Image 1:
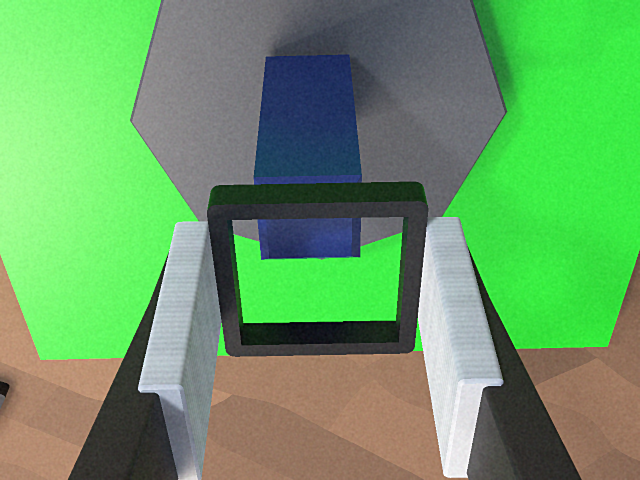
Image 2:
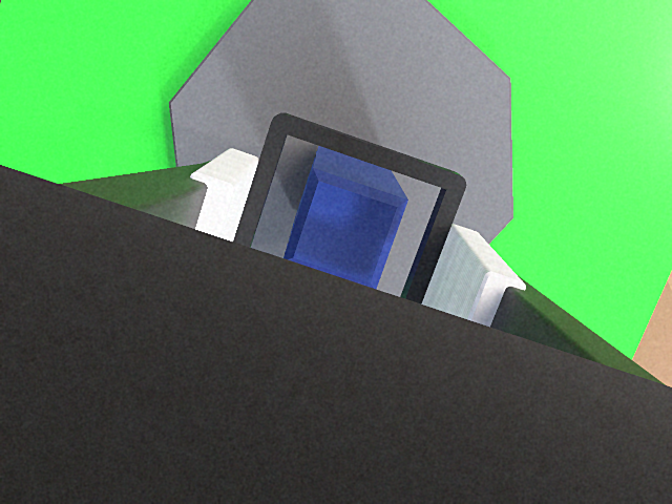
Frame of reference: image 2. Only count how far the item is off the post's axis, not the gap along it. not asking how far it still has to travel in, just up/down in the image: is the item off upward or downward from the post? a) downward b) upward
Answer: b
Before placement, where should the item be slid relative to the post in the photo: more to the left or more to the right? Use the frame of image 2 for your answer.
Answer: It should be slid more to the right.
